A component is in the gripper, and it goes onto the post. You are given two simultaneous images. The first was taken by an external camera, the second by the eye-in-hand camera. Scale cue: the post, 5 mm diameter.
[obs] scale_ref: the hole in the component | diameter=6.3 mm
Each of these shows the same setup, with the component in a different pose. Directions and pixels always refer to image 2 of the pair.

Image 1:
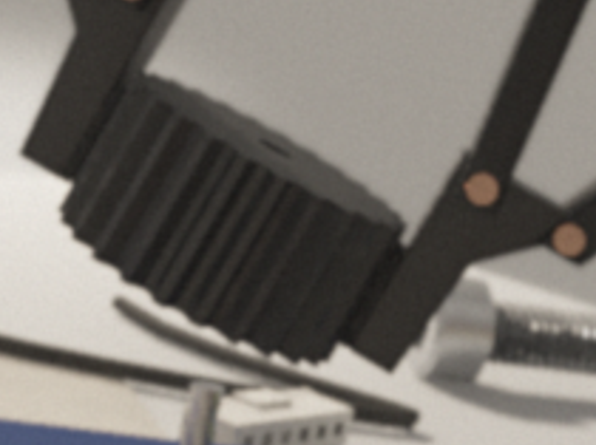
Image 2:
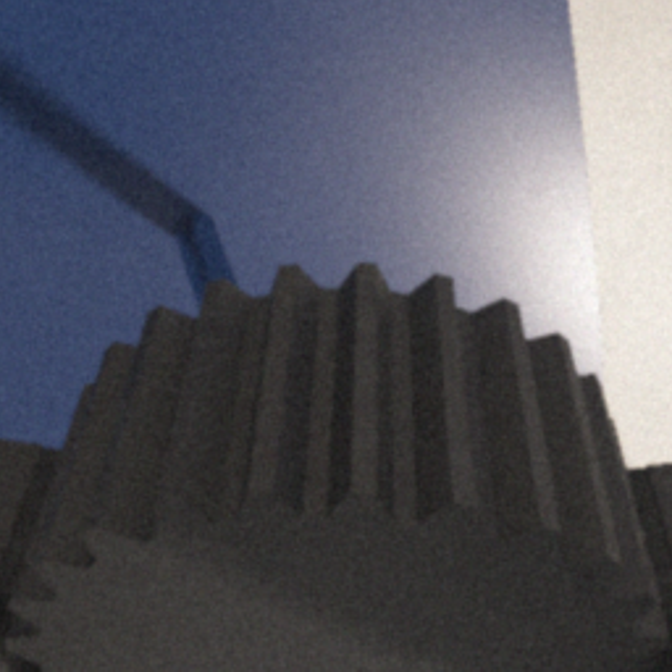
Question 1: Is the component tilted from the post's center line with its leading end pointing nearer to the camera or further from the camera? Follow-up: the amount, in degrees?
6° further
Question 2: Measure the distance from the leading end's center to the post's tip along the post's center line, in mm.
15.5

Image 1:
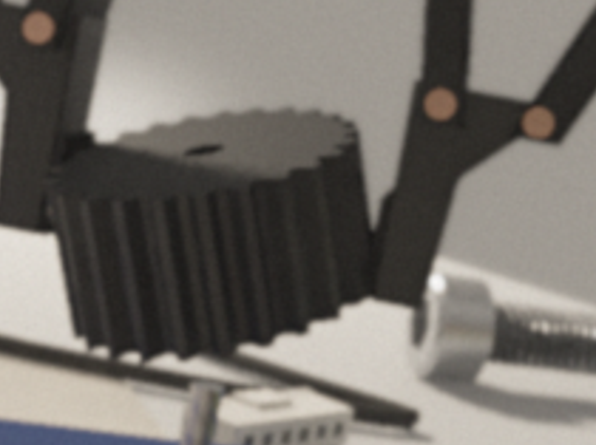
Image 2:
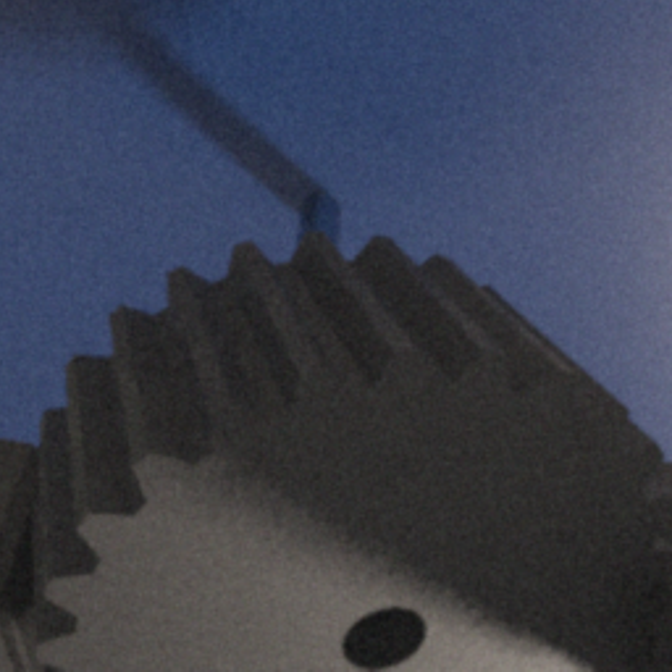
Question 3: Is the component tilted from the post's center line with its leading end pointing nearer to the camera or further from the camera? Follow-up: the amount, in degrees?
16° further
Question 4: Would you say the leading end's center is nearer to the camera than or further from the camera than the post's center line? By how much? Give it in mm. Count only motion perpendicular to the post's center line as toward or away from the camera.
3.2 mm further
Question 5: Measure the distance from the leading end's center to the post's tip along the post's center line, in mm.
13.7
